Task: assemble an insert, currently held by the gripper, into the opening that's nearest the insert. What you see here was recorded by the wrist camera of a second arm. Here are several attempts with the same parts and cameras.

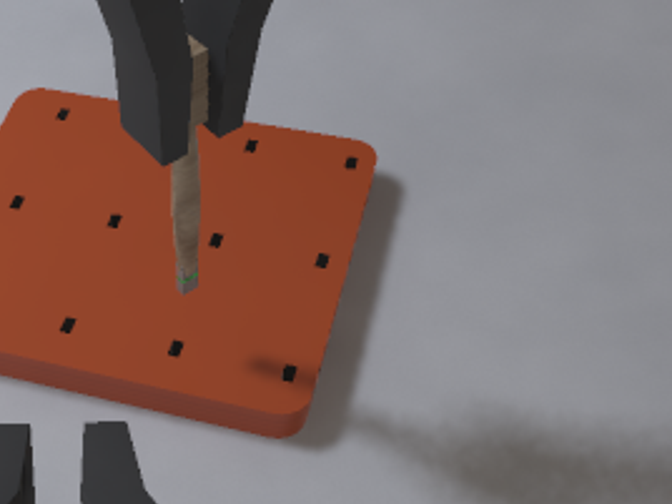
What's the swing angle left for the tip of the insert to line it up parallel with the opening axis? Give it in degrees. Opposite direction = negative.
2

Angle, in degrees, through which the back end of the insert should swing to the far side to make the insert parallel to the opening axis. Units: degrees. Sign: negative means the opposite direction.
-1

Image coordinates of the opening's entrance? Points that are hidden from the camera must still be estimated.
(175, 348)

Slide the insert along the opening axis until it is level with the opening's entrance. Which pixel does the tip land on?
(186, 342)

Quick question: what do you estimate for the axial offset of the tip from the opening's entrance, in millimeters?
19.8 mm

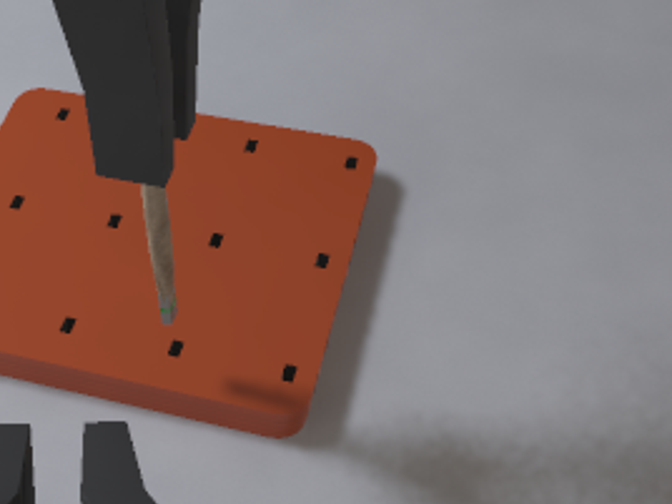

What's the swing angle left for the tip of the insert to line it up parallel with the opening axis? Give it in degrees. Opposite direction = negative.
6

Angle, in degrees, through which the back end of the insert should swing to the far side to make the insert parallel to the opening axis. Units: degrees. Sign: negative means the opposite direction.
-6

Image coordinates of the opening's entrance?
(175, 348)

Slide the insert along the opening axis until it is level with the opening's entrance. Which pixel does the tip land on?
(169, 365)

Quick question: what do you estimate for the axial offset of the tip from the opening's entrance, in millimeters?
17.9 mm

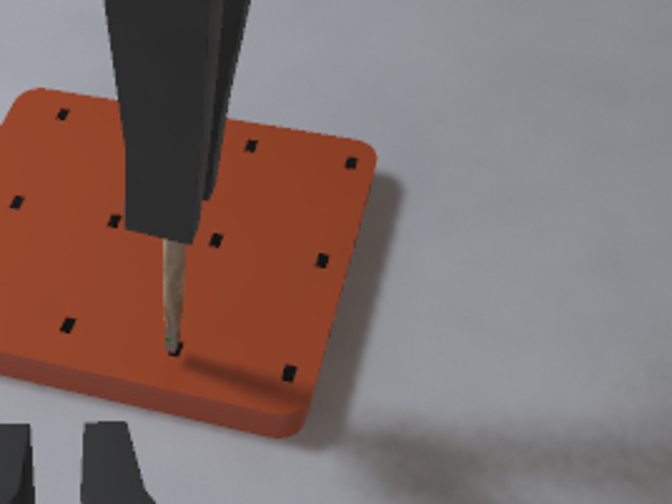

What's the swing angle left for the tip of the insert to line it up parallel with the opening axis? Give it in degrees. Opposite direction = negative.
0

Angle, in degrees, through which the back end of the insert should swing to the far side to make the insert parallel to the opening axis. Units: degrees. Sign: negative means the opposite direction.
0

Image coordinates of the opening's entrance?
(175, 348)

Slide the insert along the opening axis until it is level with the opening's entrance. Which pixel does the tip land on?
(172, 356)

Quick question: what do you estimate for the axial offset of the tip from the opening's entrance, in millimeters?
4.6 mm
